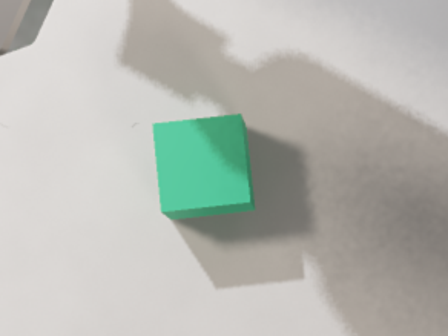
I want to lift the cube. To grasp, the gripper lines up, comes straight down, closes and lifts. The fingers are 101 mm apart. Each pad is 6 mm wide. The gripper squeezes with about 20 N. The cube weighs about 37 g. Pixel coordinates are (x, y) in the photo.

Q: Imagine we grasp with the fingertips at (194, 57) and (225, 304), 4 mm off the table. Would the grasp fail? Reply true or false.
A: false
